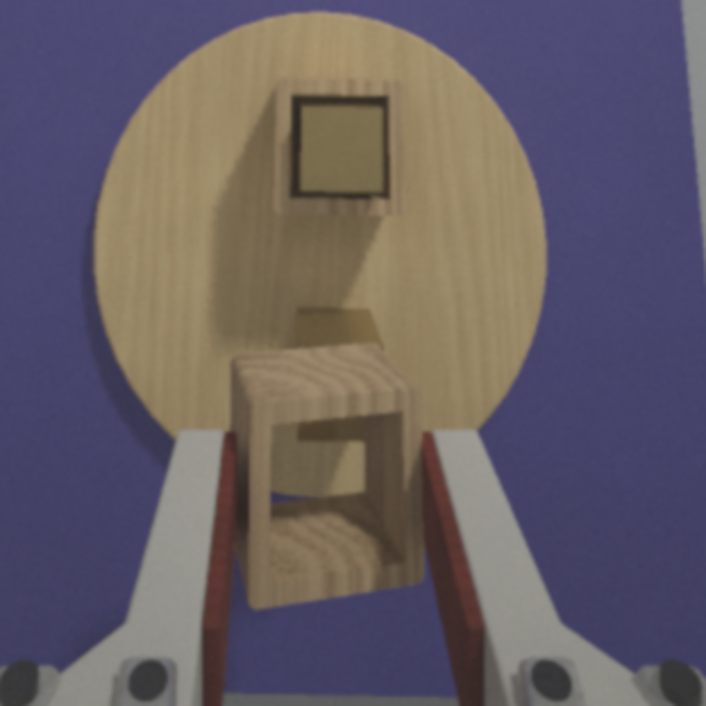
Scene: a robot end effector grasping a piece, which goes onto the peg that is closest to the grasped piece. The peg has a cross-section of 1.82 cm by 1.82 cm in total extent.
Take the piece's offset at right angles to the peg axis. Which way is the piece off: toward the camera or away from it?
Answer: Away from the camera, 0.8 mm.
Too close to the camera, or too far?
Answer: Too far.
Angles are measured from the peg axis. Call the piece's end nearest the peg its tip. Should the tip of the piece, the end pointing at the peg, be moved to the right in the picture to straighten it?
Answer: Yes
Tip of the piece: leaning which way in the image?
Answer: Left
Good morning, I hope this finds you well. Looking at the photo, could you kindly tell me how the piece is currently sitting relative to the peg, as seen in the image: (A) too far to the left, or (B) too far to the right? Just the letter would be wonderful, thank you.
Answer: A
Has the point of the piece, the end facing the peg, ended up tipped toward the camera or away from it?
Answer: Toward the camera
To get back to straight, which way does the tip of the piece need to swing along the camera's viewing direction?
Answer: Away from the camera
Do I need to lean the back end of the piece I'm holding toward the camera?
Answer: Yes.
